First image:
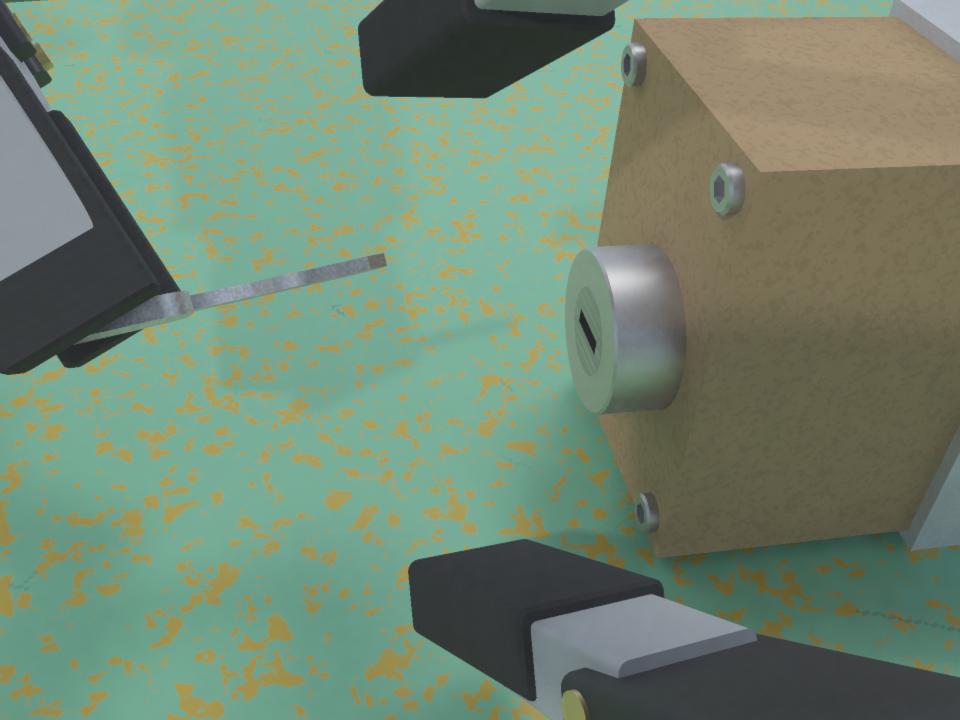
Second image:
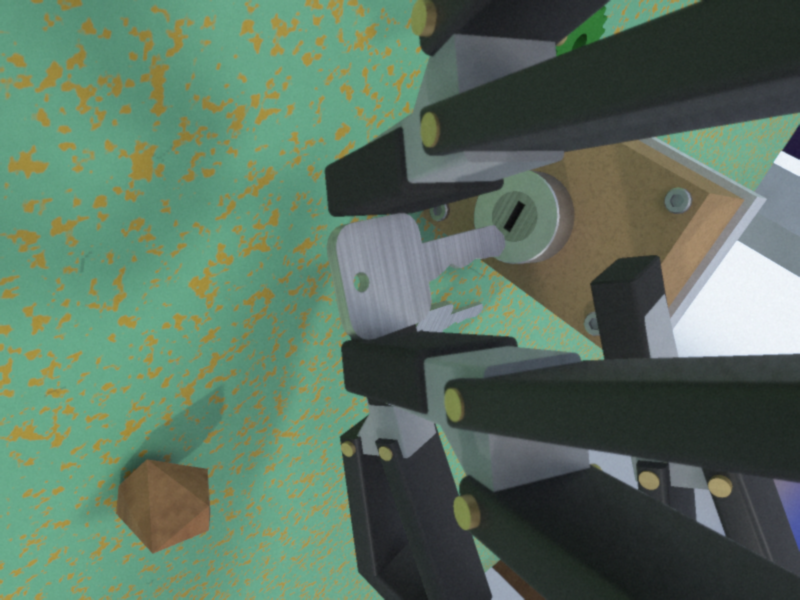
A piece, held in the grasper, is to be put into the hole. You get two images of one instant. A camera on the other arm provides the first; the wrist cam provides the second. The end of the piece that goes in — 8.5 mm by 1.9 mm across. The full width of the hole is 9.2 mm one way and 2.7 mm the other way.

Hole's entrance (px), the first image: (587, 331)
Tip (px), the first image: (383, 260)
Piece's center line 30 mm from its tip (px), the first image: (178, 306)
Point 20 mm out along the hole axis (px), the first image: (466, 339)
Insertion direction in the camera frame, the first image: [0.98, -0.07, 0.19]
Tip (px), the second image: (501, 241)
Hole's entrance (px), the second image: (514, 216)
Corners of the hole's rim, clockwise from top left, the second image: (518, 200), (525, 204), (509, 232), (502, 227)
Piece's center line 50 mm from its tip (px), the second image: (344, 285)
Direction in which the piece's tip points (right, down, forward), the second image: [0.70, -0.23, 0.68]
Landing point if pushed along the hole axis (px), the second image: (557, 239)
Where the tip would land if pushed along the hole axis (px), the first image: (598, 249)
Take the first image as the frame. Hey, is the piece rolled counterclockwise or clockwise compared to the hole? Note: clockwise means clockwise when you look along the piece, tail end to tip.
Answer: Counterclockwise
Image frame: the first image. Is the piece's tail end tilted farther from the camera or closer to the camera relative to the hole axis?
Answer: Closer
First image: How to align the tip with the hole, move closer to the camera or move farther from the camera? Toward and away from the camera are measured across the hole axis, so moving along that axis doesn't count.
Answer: Farther
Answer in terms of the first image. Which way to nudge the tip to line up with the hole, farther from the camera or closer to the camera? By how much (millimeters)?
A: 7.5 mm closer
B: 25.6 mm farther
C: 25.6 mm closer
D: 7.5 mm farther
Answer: D
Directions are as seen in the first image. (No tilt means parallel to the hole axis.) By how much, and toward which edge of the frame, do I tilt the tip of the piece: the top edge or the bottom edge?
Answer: 10° toward the bottom edge
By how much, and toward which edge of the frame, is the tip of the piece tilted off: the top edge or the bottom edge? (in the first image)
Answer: 10° toward the top edge
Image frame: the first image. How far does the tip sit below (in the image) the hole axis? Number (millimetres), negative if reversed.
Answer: -12.8
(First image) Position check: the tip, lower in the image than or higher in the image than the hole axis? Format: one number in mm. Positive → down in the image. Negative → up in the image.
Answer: -12.8
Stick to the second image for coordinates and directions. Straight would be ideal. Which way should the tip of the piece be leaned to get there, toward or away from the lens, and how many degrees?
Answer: Away from the lens, 9°
